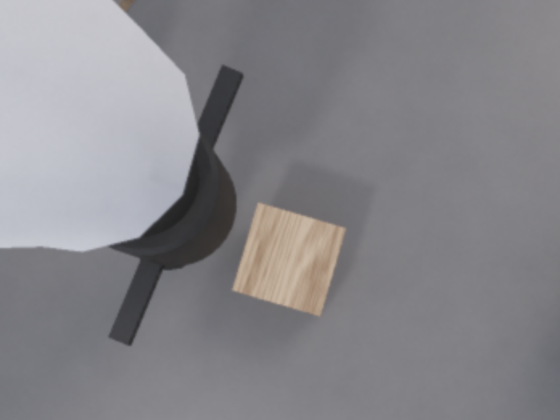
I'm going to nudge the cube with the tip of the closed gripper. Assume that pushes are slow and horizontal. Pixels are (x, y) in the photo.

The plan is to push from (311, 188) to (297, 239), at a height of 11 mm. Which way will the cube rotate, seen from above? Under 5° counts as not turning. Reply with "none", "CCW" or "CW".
none
